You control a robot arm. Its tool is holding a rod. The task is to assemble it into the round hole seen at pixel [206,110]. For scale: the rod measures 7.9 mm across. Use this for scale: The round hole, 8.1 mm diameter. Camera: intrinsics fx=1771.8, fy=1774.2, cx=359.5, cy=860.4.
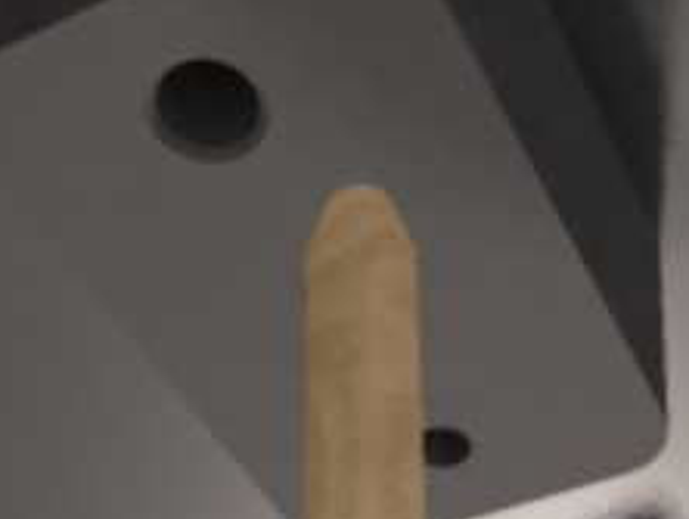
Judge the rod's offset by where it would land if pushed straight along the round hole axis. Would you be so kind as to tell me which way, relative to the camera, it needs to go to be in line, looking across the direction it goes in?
Away from the camera
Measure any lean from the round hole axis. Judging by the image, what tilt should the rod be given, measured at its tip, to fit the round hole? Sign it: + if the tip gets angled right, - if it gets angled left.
3°
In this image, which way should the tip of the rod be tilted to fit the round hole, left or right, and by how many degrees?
Right, 3 degrees
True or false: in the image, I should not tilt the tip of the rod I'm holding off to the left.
True
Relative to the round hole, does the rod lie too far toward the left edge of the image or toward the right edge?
It lies too far toward the right edge.
